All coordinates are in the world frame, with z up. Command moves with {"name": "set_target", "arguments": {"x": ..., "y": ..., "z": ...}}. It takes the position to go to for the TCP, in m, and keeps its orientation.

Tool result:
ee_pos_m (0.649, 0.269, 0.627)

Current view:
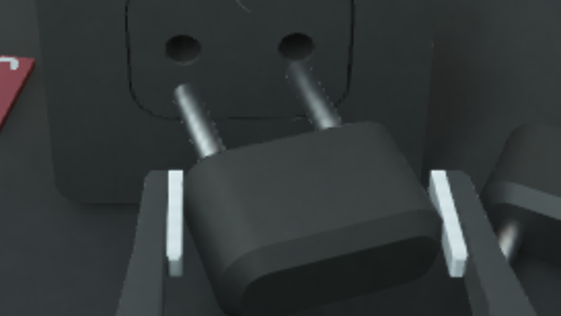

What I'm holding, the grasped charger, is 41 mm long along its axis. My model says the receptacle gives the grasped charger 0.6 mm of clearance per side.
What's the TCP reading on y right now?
0.269 m
